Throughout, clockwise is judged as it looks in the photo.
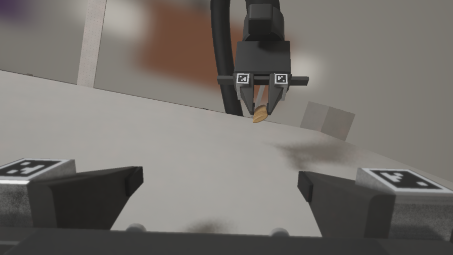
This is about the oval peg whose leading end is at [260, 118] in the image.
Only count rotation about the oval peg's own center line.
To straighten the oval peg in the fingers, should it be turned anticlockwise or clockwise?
clockwise
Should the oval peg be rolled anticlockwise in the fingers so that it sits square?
no
